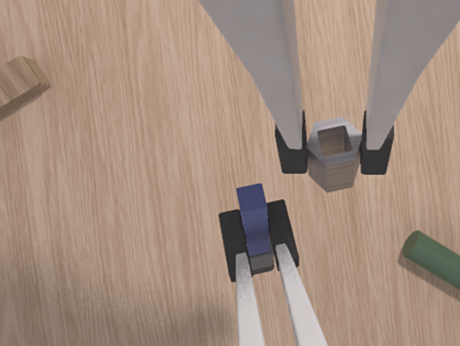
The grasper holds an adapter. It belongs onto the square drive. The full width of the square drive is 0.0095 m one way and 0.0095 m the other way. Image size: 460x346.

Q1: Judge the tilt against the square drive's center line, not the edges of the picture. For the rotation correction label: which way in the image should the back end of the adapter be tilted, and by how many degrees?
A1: Right, 5°
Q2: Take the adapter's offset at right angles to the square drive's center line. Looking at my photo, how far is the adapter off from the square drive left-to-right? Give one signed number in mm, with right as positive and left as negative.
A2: +29 mm
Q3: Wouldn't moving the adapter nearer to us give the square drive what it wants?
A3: Yes
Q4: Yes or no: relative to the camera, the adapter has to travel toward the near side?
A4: Yes
